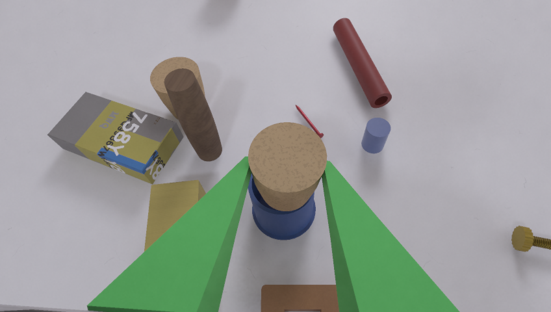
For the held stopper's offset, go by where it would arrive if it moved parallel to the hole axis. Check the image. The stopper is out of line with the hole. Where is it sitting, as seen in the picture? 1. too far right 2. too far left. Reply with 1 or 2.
1
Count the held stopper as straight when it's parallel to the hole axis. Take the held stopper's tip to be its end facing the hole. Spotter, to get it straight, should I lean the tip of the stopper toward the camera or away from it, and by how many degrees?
Toward the camera, 4°
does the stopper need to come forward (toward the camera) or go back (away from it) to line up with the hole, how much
back, 4.5 mm
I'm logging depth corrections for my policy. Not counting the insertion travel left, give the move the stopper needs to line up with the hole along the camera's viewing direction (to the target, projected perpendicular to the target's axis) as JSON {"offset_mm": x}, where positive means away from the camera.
{"offset_mm": 4.5}
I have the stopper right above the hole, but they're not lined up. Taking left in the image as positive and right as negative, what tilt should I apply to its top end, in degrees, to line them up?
3°
